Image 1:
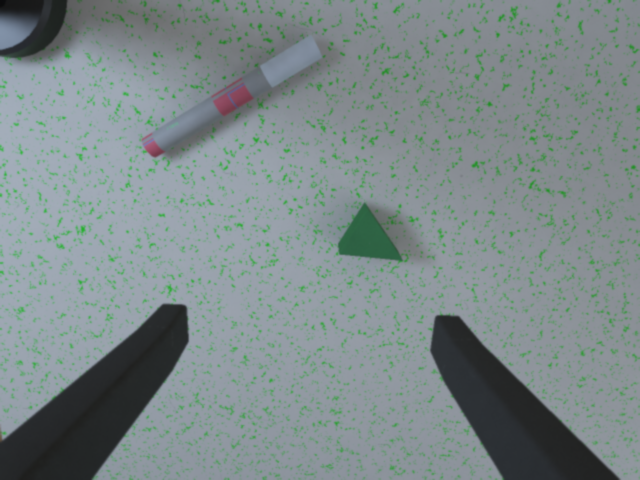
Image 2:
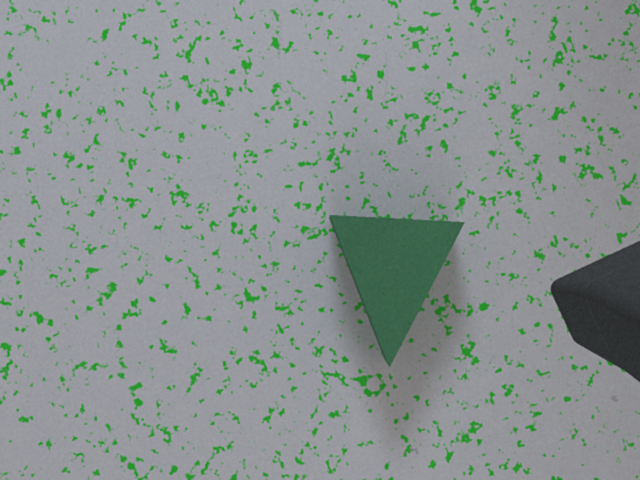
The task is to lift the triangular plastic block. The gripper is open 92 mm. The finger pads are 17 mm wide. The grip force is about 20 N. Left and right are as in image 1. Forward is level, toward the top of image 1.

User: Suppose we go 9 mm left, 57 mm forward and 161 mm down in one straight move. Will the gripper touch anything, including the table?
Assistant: No
